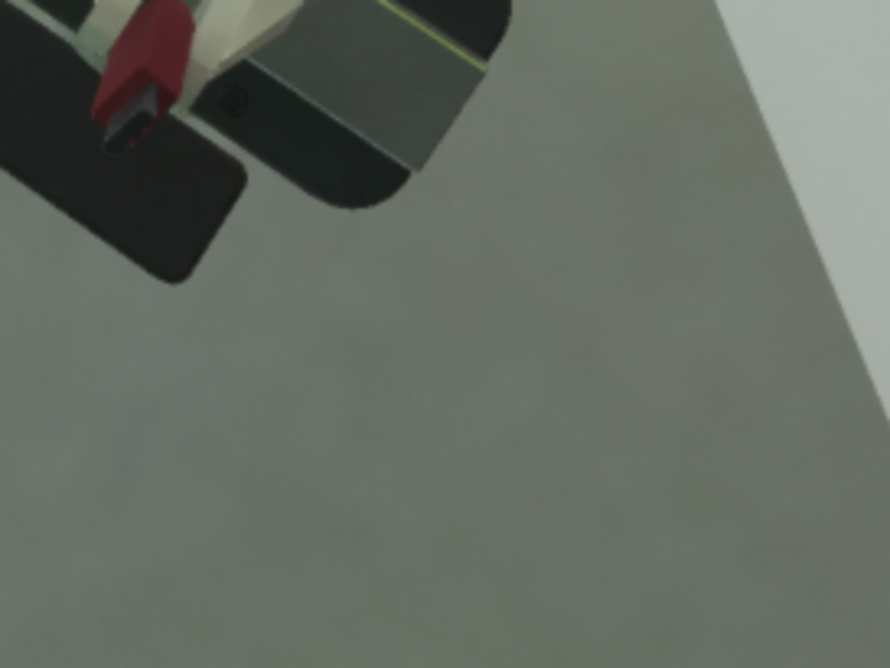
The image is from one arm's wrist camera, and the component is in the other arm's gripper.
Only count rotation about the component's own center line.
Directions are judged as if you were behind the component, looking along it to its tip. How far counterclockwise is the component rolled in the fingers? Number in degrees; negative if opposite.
11
